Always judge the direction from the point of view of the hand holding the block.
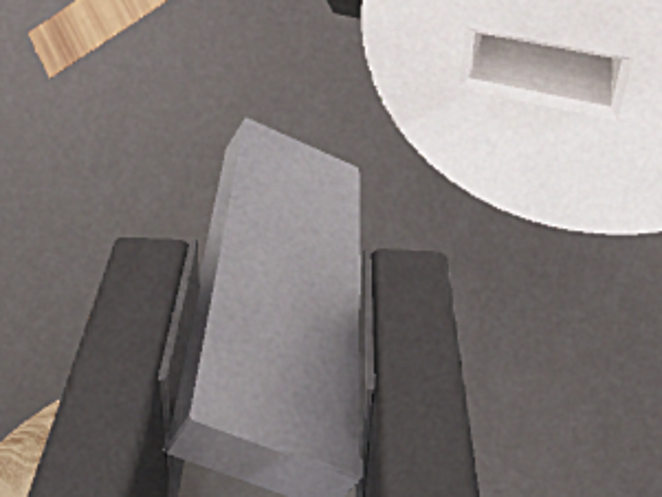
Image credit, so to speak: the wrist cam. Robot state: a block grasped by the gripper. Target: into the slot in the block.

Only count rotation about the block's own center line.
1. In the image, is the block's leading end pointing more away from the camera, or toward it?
Away
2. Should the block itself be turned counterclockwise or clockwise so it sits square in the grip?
Counterclockwise
